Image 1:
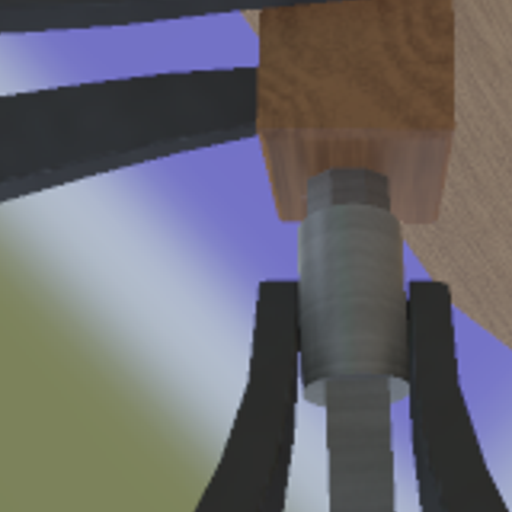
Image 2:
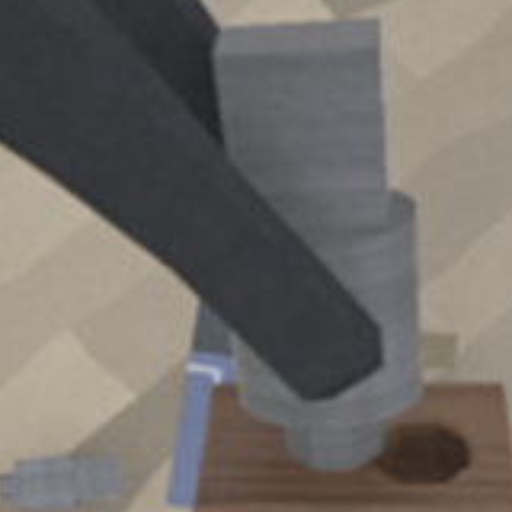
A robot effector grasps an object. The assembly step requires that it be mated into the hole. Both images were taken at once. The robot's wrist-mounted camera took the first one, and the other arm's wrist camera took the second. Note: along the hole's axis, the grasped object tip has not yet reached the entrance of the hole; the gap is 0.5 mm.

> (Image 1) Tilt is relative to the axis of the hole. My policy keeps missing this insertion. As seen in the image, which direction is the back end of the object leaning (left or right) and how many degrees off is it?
Right, 3 degrees
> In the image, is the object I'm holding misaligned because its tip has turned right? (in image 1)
No
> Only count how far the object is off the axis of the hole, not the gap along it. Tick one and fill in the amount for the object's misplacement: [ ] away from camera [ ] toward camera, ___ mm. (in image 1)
Toward camera, 8 mm
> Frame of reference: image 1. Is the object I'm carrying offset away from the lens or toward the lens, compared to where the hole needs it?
It's offset toward the lens.
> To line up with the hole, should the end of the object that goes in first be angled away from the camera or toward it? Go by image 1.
toward
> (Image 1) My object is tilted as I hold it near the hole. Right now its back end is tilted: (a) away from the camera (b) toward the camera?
b
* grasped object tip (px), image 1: [347, 183]
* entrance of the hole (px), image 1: [346, 201]
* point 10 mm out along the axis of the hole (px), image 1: [345, 282]
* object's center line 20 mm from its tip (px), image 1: [354, 353]
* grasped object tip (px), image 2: [336, 442]
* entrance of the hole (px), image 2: [420, 448]
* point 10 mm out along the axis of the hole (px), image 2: [424, 365]
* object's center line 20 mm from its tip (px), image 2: [319, 258]
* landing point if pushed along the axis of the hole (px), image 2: [336, 446]
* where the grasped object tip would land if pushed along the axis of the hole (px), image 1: [347, 179]
